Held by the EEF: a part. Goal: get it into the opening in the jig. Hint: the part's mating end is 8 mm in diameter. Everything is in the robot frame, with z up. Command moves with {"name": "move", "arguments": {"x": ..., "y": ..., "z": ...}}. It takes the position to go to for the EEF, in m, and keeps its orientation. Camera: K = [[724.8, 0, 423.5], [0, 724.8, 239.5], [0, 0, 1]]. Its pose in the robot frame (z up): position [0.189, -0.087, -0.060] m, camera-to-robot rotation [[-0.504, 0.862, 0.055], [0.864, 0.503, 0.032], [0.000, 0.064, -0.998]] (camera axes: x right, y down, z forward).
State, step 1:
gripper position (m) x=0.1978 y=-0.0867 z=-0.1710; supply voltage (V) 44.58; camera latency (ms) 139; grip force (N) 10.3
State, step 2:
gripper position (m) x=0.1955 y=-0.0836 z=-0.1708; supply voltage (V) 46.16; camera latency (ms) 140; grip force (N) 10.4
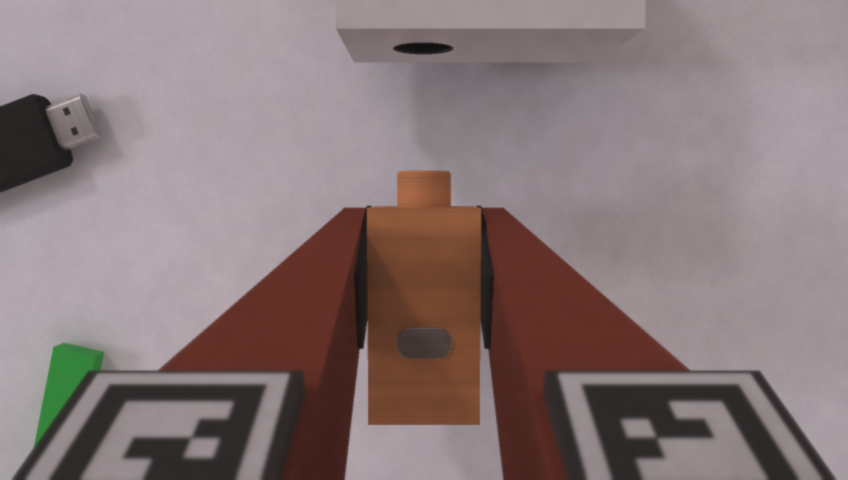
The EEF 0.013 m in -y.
{"name": "move", "arguments": {"x": 0.1955, "y": -0.0966, "z": -0.1708}}
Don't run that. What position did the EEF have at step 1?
x=0.1978 y=-0.0867 z=-0.1710
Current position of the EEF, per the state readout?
x=0.1955 y=-0.0836 z=-0.1708
